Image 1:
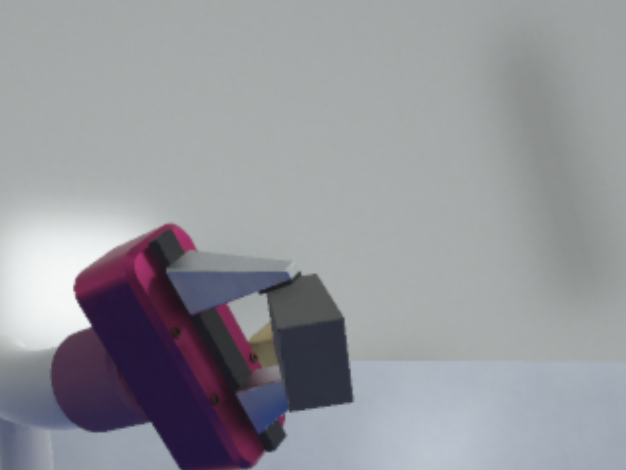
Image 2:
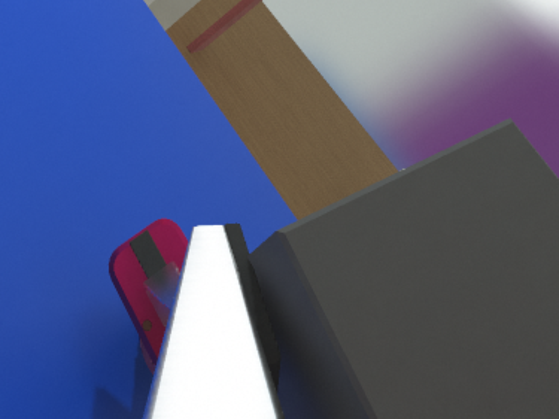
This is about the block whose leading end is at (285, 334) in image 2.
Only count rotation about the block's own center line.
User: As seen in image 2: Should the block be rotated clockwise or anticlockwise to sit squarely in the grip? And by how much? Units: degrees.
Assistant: Clockwise, 19°

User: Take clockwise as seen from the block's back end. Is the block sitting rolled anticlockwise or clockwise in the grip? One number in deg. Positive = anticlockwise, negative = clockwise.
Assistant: 19

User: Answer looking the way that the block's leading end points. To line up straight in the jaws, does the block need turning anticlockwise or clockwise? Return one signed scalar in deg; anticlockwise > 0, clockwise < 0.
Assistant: -19

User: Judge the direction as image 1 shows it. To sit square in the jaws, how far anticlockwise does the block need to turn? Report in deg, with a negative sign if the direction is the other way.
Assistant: 19
